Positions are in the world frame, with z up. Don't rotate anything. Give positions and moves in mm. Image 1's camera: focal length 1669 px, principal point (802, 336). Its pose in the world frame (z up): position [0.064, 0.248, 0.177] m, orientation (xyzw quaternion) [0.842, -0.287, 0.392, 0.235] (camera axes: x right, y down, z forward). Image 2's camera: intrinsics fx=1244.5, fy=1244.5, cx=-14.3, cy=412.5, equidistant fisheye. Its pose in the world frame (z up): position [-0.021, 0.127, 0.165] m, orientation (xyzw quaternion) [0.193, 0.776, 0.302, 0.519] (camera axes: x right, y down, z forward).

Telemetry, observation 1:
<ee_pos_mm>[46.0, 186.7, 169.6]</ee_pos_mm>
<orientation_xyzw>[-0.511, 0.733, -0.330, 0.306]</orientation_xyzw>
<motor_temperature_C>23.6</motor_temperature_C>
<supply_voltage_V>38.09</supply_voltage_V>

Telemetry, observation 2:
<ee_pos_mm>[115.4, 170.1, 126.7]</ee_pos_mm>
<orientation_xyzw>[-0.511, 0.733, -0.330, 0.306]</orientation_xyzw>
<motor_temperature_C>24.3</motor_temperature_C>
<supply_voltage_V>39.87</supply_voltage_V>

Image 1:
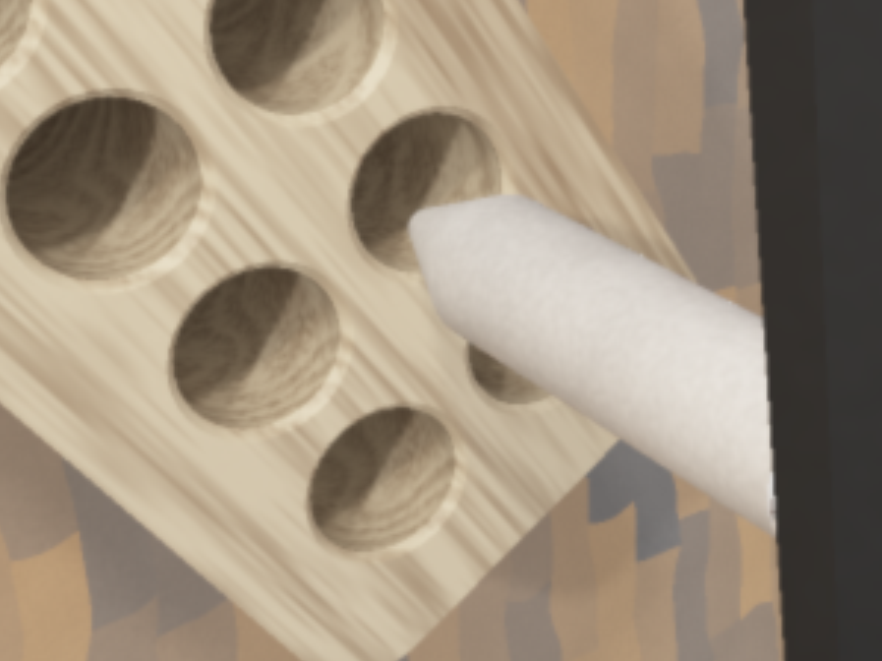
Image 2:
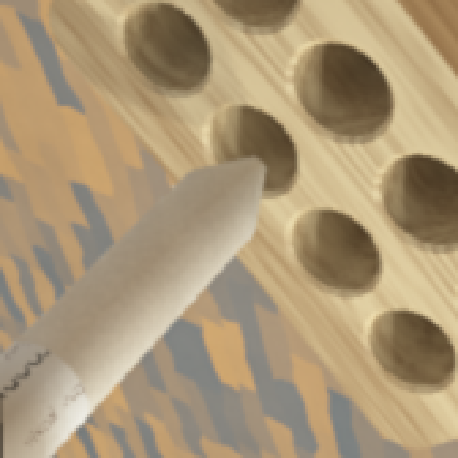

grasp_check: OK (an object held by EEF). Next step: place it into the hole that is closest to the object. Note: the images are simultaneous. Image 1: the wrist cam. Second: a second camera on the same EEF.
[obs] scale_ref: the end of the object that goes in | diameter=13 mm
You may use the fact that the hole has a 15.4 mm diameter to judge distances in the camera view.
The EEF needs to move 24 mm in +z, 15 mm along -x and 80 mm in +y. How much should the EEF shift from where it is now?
[-15.0, 80.0, 24.0]
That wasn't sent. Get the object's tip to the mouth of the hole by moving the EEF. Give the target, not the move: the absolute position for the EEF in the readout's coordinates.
[120.0, 169.1, 122.9]
